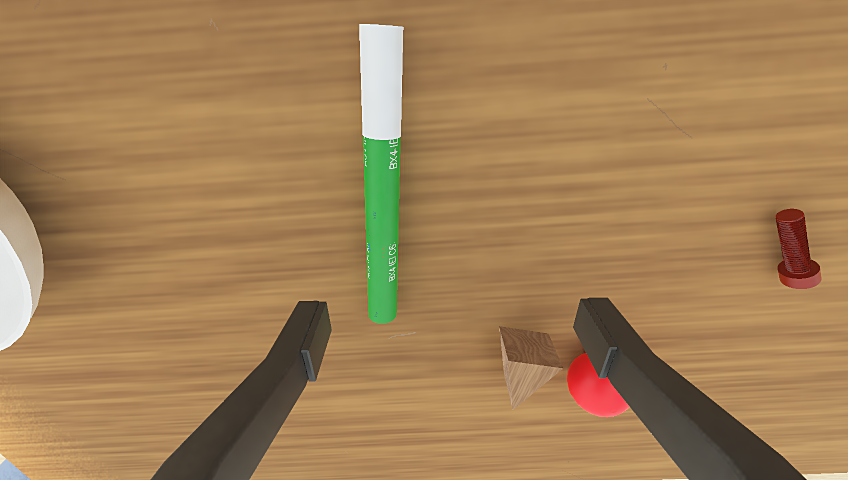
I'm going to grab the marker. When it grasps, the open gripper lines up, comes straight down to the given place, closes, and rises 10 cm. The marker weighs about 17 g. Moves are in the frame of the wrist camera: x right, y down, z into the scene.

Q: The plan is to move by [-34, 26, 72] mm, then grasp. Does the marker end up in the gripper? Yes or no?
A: No
